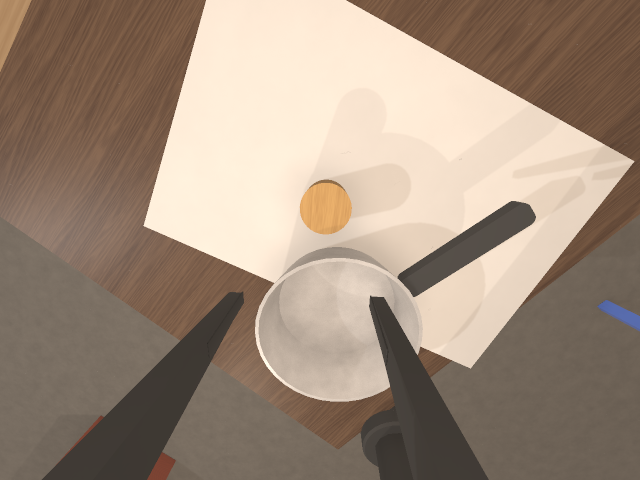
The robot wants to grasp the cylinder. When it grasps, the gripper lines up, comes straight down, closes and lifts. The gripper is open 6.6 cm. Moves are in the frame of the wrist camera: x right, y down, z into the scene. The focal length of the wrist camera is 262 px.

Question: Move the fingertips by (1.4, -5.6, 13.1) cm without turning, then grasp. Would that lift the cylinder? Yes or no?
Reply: Yes
